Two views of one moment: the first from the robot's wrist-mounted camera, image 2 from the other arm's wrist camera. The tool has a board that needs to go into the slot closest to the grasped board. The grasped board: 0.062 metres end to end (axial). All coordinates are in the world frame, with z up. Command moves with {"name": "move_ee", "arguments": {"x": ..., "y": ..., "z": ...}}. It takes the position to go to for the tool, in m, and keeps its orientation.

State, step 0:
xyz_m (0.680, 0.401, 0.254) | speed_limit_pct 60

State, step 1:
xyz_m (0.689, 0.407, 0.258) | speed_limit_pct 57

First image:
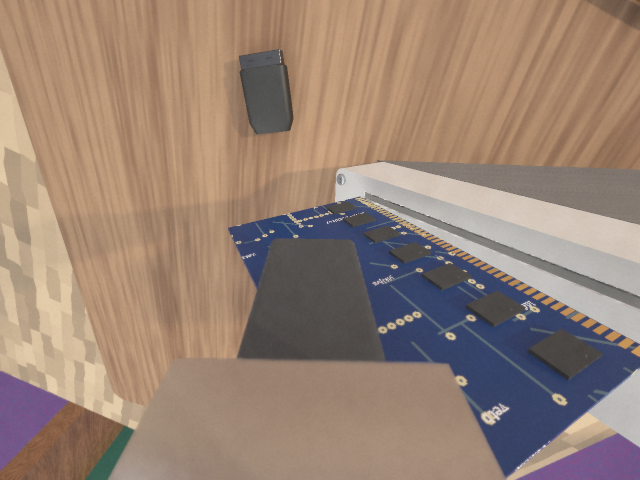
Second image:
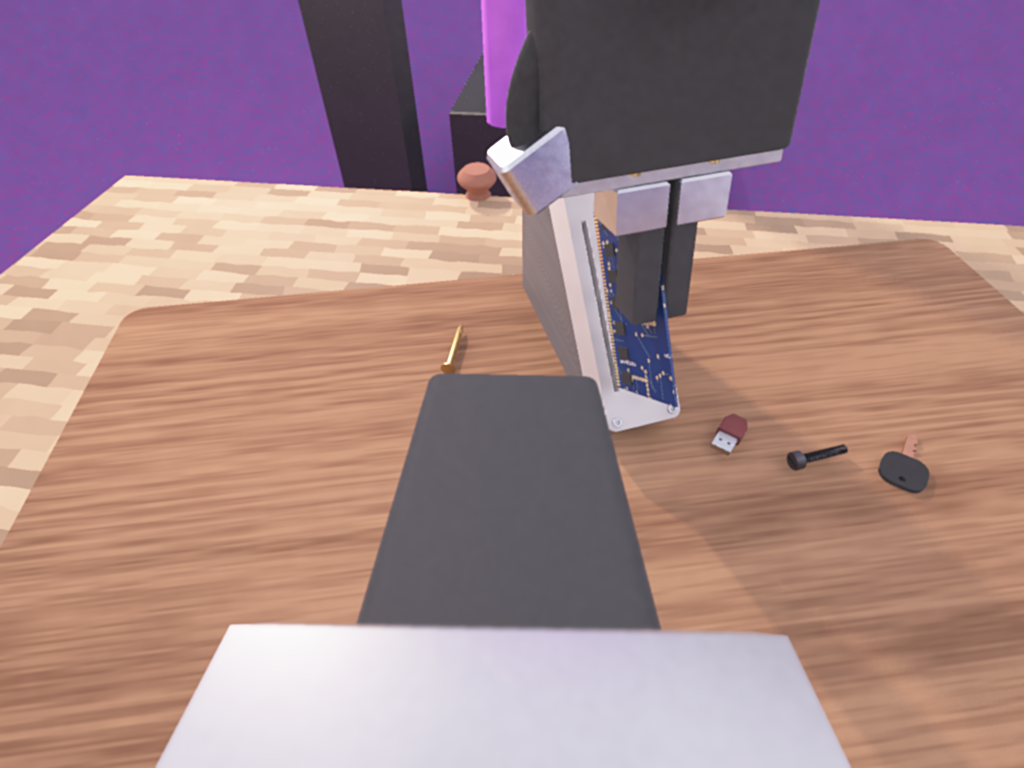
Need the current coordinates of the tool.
(0.689, 0.407, 0.258)
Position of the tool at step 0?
(0.680, 0.401, 0.254)
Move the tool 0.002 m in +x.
{"name": "move_ee", "arguments": {"x": 0.691, "y": 0.407, "z": 0.258}}
